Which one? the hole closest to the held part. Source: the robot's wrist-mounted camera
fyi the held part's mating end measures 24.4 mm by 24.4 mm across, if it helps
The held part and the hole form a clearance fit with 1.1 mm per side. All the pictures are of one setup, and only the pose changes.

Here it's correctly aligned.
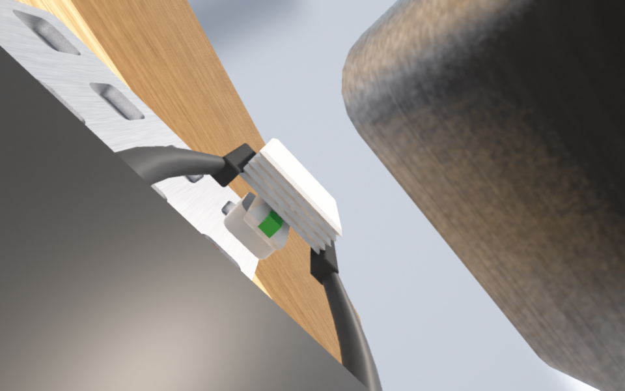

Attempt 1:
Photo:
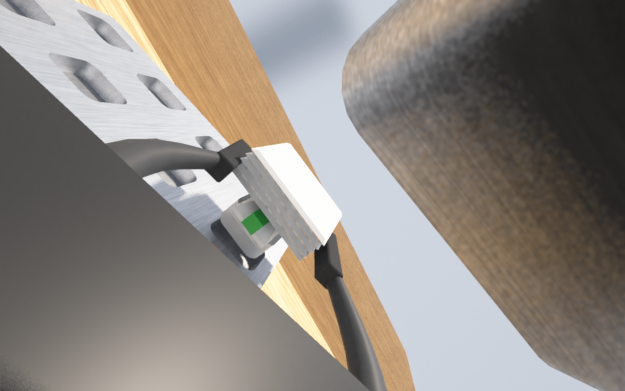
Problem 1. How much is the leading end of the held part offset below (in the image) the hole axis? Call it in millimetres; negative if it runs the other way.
-1.6
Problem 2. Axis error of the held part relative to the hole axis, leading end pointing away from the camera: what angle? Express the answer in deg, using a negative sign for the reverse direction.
4
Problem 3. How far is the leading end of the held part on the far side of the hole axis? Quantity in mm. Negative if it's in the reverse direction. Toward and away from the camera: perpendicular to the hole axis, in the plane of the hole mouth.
3.1

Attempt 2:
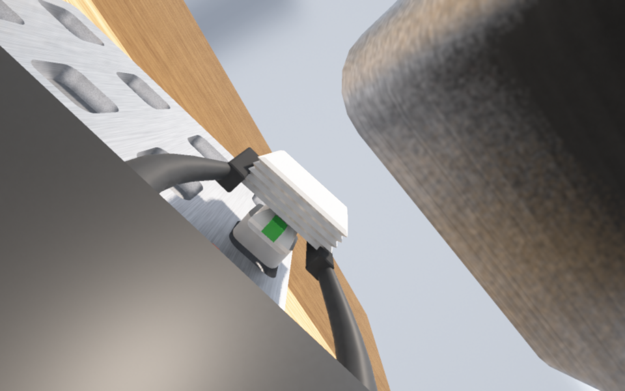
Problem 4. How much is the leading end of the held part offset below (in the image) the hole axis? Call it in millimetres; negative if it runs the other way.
-0.6
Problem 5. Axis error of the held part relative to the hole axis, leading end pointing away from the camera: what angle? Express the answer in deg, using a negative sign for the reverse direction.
1
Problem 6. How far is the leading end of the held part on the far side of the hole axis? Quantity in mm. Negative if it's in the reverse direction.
2.4

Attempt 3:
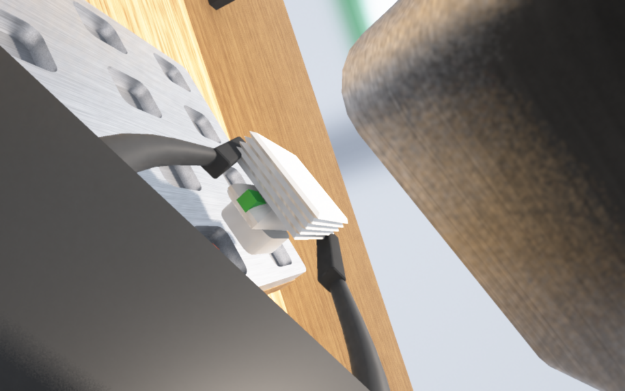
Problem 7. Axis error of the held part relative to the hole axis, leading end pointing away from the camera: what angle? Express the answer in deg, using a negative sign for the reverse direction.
-2
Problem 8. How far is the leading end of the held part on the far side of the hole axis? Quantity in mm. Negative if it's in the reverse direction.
2.9
